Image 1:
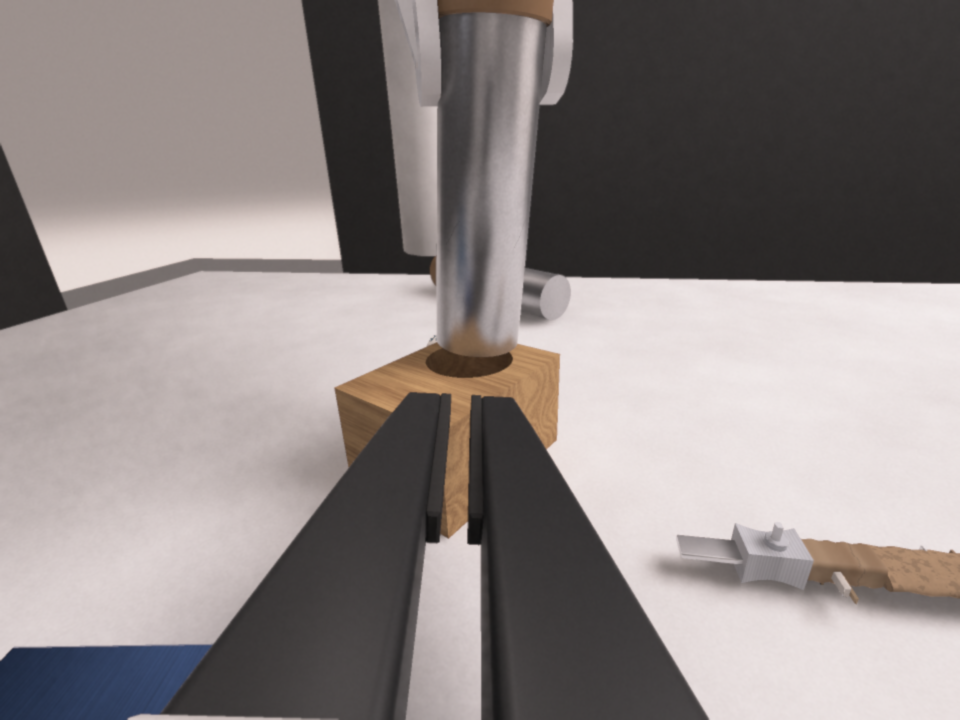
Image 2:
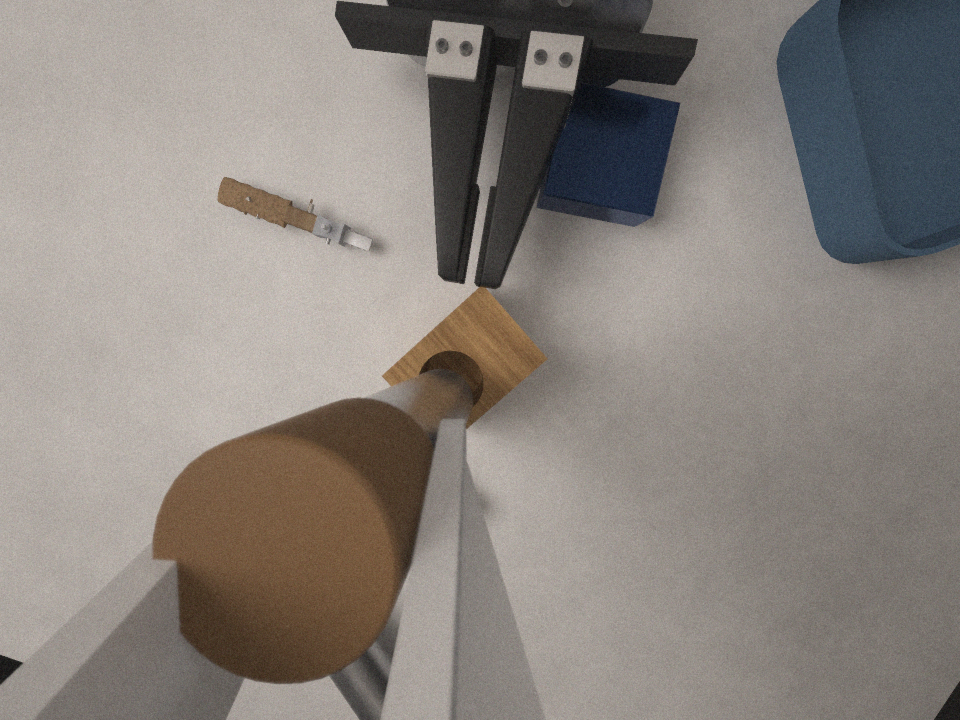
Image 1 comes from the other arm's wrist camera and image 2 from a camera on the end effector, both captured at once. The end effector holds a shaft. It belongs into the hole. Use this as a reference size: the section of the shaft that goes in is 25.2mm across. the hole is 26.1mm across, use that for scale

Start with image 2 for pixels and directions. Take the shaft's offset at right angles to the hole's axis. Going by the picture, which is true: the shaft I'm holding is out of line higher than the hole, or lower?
lower
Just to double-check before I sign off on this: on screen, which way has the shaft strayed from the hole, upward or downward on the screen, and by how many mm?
Downward, 6.2 mm
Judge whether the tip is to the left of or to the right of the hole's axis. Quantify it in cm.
left, 0.36 cm
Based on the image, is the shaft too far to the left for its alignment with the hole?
Yes
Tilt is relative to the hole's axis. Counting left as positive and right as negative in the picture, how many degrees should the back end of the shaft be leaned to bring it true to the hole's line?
-4°
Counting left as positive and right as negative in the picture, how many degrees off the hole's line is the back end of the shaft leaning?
4°
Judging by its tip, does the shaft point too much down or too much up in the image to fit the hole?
down
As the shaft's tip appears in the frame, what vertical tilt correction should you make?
Tip tilted up
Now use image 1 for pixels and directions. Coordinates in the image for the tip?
[477, 338]
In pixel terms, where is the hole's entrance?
[469, 359]
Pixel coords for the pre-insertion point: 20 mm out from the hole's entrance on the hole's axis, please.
[466, 294]
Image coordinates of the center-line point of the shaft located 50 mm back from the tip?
[485, 163]
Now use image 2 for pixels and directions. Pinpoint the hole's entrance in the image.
[450, 383]
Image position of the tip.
[440, 400]
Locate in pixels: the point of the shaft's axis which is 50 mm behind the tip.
[407, 433]
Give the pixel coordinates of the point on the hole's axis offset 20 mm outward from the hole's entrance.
[446, 394]
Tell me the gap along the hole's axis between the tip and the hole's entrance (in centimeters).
0.39 cm
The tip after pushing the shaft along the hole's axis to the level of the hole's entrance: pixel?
[441, 398]
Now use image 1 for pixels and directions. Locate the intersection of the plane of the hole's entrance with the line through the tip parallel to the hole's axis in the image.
[477, 350]
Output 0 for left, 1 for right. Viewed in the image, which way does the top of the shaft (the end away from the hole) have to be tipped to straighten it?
0
